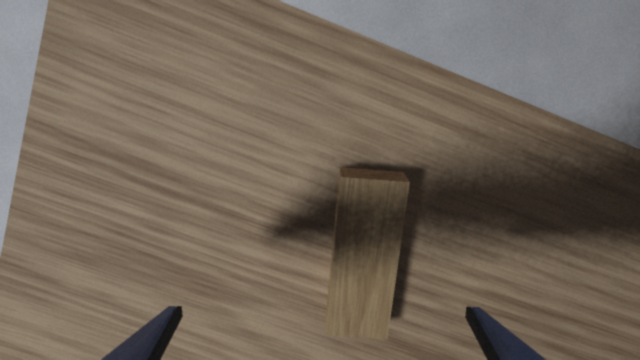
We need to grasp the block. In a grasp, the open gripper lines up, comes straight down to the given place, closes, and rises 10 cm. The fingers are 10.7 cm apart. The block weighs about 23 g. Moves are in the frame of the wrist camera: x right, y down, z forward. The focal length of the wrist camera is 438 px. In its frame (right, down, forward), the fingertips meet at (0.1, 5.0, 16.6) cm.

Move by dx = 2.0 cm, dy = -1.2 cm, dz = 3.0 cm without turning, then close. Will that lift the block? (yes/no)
no
